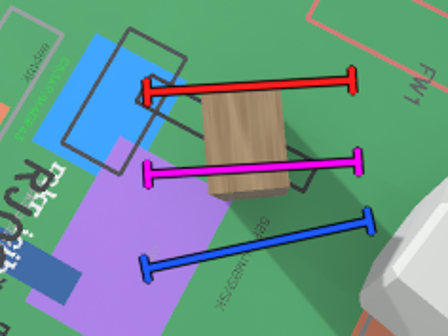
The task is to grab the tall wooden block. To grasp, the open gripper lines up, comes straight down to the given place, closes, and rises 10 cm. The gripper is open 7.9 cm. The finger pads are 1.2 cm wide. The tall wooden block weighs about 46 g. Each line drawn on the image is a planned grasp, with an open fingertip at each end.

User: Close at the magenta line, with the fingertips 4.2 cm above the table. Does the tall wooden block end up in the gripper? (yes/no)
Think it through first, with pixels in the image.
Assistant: Open fingertips: [147, 174] and [358, 161]
Way in: clear.
The fingers overlap it by 4.1 cm from their tips.
Width at the pads: 2.6 cm
Once gripped, the pads press on it head-on.
Weight: about 46 g
Center of mass: [248, 147], 0.8 cm horizontally from the middle of where it's gripped
The pads can hold that.
Answer: yes
